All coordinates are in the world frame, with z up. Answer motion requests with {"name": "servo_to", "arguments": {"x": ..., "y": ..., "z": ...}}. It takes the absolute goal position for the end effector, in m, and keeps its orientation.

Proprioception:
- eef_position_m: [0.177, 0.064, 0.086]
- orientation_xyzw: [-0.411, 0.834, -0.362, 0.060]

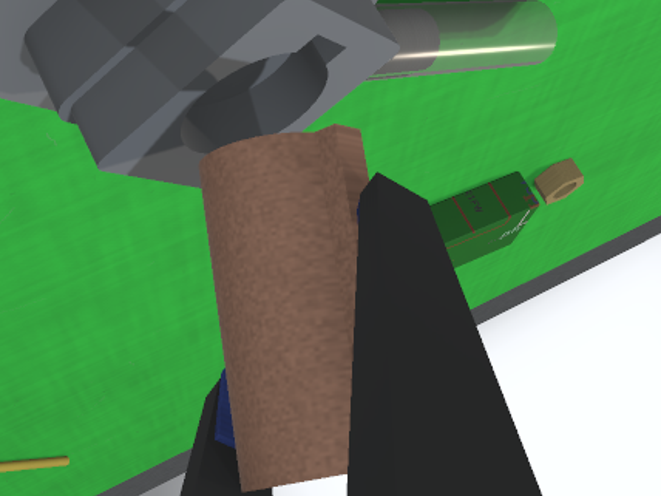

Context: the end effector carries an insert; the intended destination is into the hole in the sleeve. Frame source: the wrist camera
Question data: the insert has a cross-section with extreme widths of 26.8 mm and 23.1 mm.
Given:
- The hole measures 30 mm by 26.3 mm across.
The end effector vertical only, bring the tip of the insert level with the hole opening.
{"name": "servo_to", "arguments": {"x": 0.177, "y": 0.064, "z": 0.075}}
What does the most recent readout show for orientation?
[-0.411, 0.834, -0.362, 0.060]
